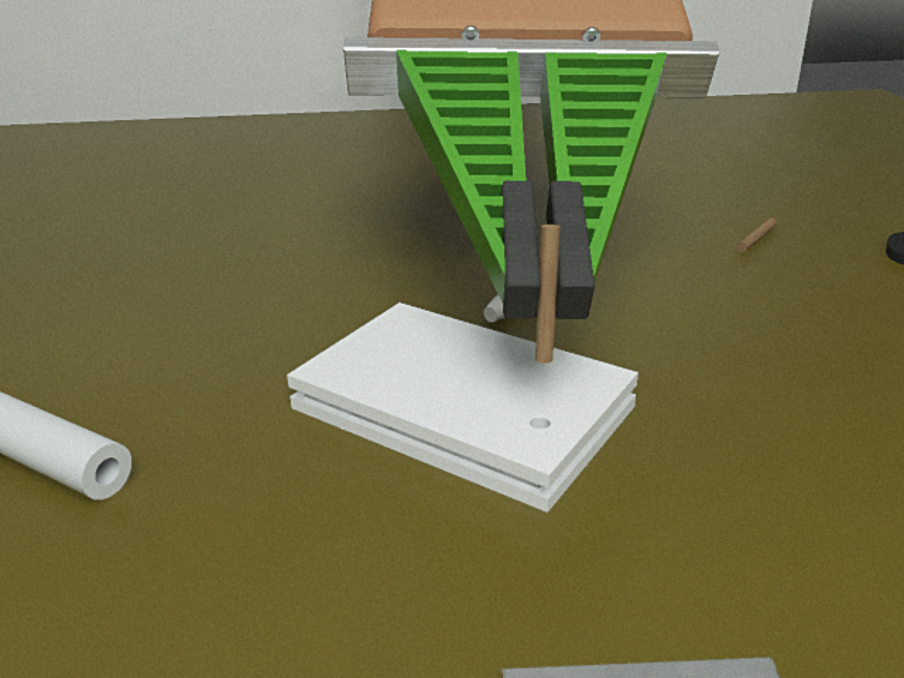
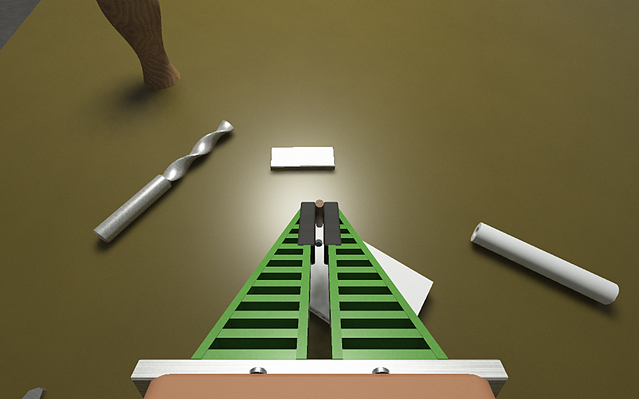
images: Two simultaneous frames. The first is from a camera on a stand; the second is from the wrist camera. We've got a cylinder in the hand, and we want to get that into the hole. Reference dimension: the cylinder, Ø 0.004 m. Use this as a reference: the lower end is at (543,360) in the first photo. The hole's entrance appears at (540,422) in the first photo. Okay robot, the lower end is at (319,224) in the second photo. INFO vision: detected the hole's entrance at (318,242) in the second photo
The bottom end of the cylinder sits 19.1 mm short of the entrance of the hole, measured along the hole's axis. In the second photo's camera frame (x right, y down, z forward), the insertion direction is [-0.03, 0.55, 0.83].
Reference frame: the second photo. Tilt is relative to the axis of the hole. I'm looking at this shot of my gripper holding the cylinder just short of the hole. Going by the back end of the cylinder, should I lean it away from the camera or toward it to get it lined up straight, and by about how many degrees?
Away from the camera, 10°

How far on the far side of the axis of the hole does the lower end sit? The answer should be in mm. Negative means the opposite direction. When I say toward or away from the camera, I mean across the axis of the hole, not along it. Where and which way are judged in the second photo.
+2.3

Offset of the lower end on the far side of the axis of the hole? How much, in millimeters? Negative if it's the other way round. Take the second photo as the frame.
+2.3
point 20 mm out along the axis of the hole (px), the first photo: (542,351)
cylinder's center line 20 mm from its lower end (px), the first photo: (548,276)
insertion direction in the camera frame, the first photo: [0.02, 0.88, 0.48]
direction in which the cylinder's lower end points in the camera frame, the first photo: [-0.01, 0.95, 0.32]
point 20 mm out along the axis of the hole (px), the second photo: (319,227)
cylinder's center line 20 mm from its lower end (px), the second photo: (319,211)
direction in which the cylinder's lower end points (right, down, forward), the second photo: [0.00, 0.40, 0.92]
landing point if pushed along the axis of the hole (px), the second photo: (318,239)
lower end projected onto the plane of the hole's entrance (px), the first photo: (541,427)

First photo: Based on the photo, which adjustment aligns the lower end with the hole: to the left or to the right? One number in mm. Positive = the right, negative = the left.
-0.3
